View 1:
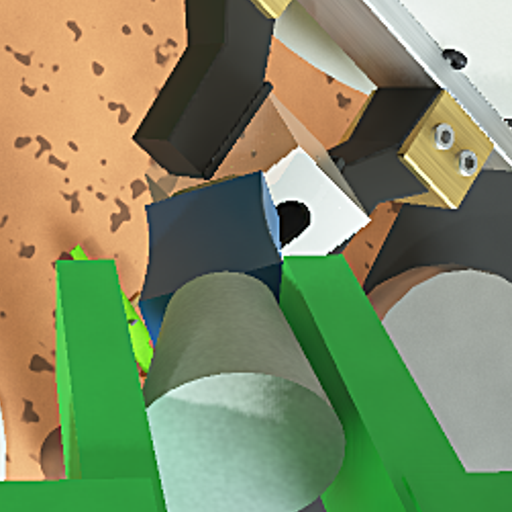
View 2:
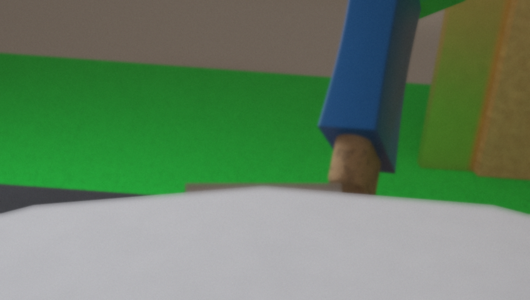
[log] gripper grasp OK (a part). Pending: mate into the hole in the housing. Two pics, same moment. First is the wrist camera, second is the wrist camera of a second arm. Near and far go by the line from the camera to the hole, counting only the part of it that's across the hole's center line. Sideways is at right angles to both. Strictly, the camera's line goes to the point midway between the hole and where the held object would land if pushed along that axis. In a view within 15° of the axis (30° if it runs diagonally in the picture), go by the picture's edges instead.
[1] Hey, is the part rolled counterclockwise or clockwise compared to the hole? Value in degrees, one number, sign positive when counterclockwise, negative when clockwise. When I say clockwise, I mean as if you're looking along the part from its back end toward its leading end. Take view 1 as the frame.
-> -22
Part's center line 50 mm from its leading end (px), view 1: (223, 343)
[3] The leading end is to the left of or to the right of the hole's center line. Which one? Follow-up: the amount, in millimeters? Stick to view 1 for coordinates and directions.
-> Left, 6.5 mm
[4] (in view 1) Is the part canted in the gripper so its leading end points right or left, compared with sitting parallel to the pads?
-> Right
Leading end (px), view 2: (351, 193)
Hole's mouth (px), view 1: (268, 235)
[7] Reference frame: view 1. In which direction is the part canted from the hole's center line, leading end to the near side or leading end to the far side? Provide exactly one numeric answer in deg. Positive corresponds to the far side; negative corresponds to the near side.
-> 12
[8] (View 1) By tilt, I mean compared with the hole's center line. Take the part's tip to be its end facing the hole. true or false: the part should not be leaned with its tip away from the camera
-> true
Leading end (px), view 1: (209, 196)
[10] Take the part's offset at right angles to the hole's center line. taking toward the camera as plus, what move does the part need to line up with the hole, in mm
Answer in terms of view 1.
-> -12.8 mm
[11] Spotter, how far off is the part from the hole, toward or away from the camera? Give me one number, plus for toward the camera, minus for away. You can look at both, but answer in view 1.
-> +12.8 mm
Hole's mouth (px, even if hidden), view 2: (263, 204)
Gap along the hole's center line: 2.0 mm
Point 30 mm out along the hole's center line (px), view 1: (319, 345)
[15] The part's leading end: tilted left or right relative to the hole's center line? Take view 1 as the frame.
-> Right
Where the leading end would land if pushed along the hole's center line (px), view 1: (207, 190)
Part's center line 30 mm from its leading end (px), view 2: (380, 34)
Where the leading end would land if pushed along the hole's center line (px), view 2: (352, 206)
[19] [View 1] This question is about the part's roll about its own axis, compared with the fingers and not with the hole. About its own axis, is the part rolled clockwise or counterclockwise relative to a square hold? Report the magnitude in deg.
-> Counterclockwise, 20°
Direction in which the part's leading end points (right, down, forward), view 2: [-0.23, 0.92, -0.31]
